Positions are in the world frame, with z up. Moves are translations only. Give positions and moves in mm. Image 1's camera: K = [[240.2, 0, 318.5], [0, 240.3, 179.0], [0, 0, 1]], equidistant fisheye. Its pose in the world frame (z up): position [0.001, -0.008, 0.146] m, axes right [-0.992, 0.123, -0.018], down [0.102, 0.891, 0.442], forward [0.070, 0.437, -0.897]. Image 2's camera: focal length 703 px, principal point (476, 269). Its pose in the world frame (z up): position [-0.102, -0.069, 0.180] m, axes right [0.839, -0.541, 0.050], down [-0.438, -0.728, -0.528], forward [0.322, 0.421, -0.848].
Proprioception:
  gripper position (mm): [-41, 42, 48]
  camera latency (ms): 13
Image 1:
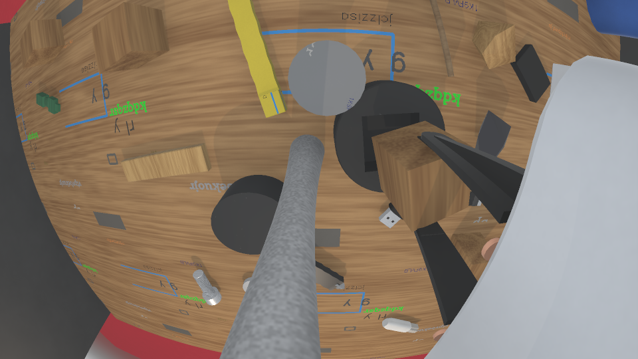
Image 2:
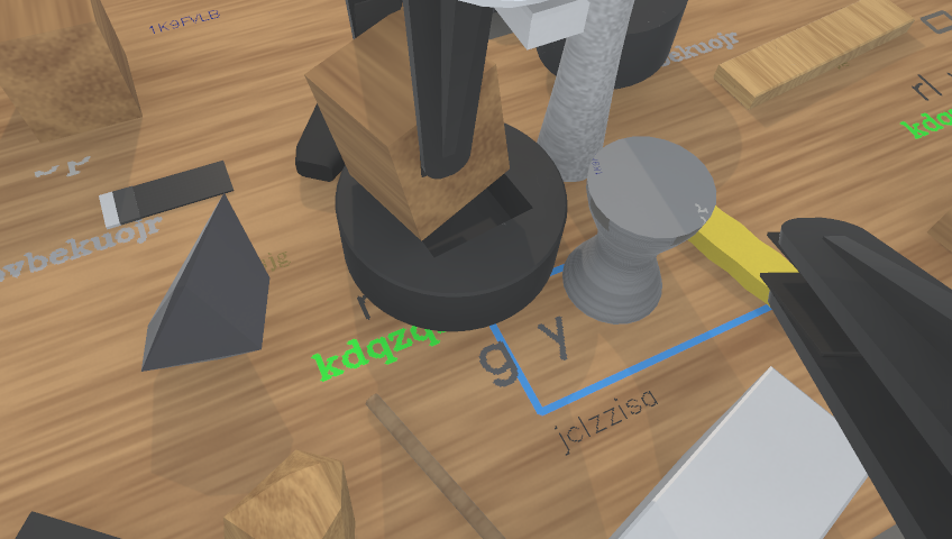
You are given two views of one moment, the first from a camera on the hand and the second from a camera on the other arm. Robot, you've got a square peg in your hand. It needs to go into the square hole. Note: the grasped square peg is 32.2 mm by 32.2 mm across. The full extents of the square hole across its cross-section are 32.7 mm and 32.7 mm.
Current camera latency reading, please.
13 ms

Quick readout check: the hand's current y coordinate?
42 mm

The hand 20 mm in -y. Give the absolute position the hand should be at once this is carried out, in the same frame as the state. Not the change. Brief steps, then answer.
Now at [-41, 42, 48]
Move by [0, -20, 0]
x: -41 + 0 = -41
y: 42 - 20 = 22
z: 48 + 0 = 48
Answer: [-41, 22, 48]
